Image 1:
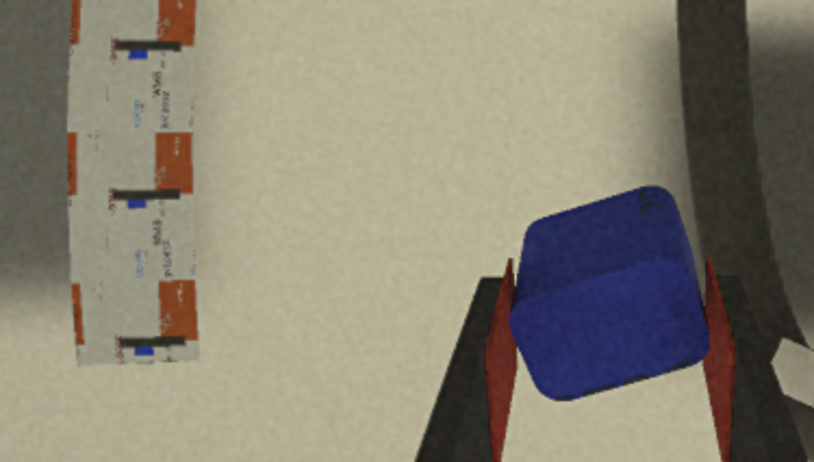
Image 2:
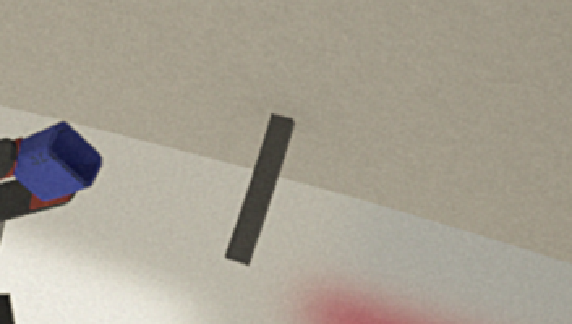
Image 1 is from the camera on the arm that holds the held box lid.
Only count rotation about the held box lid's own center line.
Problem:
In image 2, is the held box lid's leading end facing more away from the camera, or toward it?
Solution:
Toward
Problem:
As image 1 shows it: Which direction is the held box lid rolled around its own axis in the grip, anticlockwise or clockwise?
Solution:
Anticlockwise
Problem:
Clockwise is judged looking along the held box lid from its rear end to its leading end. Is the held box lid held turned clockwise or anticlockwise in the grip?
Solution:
Anticlockwise
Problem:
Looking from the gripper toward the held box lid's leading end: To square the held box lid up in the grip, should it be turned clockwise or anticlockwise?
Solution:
Clockwise
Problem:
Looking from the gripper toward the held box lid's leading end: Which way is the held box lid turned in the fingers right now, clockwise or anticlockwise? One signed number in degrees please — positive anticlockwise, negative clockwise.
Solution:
18
